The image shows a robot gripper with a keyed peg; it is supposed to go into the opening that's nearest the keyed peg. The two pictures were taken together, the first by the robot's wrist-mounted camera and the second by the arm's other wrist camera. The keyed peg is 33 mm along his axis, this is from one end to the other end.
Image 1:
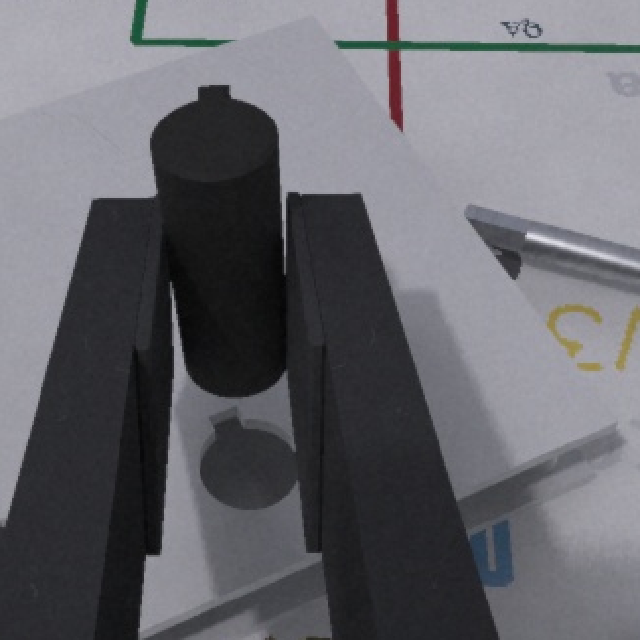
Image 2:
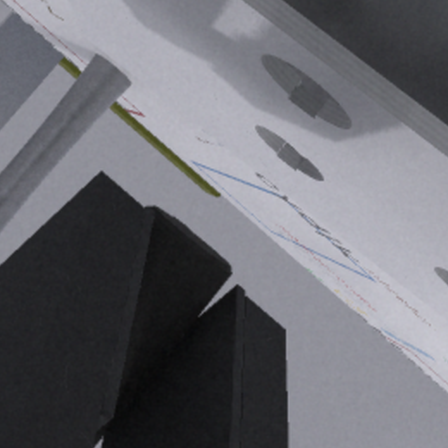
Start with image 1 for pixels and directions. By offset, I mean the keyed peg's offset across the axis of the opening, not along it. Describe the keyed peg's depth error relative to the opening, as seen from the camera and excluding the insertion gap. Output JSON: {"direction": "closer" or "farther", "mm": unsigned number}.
{"direction": "farther", "mm": 2}
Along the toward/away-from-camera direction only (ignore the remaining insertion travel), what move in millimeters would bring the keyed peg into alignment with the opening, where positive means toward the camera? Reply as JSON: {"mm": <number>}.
{"mm": 2}
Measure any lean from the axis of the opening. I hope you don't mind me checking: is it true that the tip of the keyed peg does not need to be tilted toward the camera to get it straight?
Yes
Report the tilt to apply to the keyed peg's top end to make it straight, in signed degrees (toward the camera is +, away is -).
+7°
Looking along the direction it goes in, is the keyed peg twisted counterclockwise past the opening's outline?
No.
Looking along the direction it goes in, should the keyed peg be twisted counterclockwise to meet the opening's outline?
Yes.
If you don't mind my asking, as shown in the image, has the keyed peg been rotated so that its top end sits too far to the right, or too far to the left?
Its top end sits 2° too far to the left.
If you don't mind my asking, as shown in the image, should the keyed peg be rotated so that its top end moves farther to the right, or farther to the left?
Its top end should move 2° farther to the right.
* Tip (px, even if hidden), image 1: (237,358)
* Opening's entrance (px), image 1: (249,463)
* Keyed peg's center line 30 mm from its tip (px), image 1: (216,159)
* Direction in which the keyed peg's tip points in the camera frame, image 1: [0.08, 0.68, 0.73]
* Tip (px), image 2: (193,236)
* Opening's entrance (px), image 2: (306,92)
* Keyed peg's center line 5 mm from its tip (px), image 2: (165,271)
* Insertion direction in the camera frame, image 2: [0.62, -0.77, 0.17]
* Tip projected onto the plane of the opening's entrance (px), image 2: (304,97)
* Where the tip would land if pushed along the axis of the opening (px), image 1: (240,446)
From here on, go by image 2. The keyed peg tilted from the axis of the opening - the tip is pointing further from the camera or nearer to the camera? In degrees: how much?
Nearer, 7 degrees
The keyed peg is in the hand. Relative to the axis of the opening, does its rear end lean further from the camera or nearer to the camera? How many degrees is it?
Further, 7 degrees
